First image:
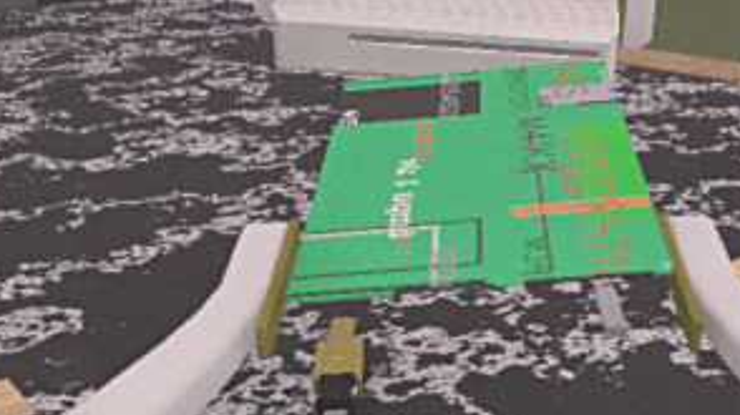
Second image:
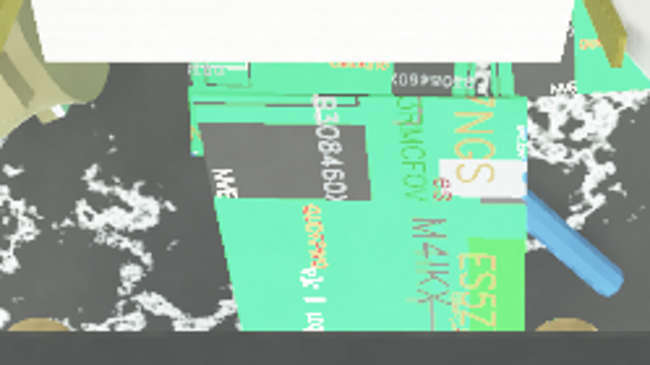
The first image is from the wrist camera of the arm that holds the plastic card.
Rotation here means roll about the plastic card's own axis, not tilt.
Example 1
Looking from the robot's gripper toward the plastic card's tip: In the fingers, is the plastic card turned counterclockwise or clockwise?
counterclockwise
